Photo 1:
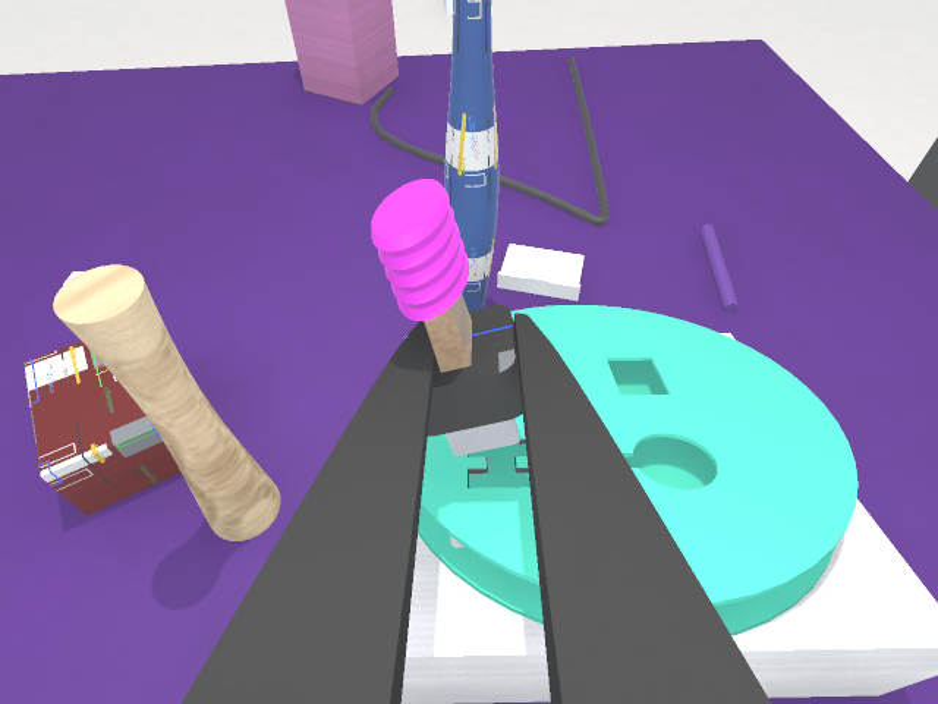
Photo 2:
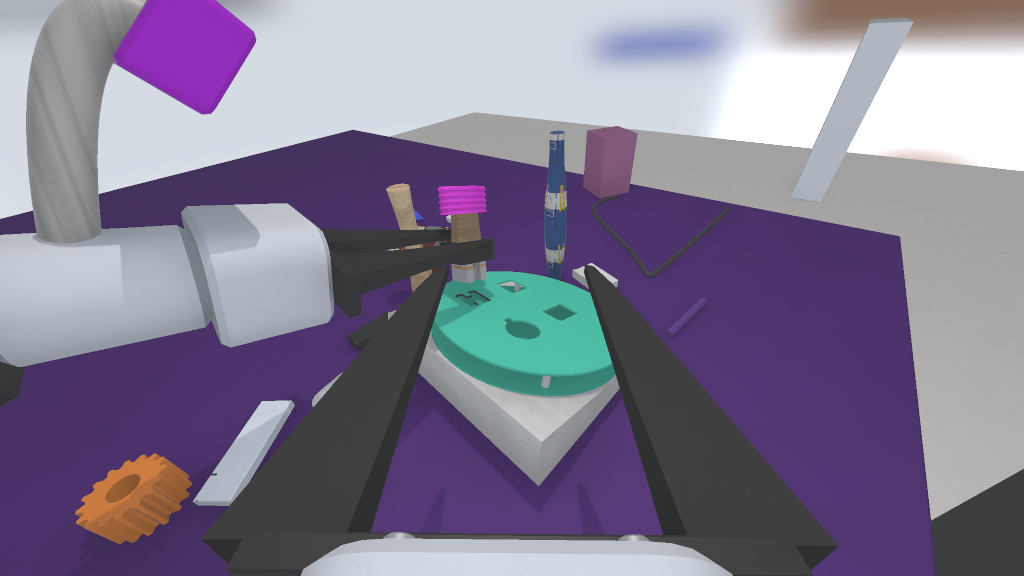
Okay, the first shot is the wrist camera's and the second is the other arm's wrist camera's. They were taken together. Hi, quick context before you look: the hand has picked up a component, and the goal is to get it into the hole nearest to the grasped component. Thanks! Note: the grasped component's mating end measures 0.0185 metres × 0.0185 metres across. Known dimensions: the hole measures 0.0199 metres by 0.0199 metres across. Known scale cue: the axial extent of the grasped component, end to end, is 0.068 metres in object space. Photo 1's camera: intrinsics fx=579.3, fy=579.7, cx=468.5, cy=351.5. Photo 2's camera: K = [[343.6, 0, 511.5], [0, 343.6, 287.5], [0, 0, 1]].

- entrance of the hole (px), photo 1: [501, 462]
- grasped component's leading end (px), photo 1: [486, 428]
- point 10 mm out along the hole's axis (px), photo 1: [502, 437]
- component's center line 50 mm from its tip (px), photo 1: [433, 276]
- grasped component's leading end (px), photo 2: [469, 279]
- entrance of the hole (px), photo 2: [472, 298]
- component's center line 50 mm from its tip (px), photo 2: [464, 212]
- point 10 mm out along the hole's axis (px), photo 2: [474, 286]
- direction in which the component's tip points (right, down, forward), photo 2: [0.05, 0.97, 0.24]
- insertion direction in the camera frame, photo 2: [-0.15, 0.90, 0.42]
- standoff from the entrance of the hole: 14 mm
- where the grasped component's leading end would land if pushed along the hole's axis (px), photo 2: [468, 296]
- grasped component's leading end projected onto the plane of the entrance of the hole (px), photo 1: [486, 465]
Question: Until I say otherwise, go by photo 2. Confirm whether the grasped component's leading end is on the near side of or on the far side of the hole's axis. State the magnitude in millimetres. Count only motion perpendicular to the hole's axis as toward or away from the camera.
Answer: far side, 3 mm
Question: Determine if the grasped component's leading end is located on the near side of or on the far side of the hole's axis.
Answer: far side
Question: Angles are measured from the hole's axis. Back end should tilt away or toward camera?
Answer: toward
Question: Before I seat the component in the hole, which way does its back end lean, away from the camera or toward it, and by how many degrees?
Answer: Away from the camera, by 12 degrees.
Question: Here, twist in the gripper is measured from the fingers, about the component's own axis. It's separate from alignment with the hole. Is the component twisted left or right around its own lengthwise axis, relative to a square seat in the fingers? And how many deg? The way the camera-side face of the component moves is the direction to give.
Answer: 0°
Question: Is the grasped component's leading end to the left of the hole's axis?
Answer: yes
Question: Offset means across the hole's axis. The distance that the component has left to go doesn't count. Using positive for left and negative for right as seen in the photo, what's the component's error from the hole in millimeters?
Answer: +4 mm
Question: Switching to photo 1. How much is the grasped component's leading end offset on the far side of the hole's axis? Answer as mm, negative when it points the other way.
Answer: -1
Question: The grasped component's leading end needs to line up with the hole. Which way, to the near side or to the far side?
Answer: far side
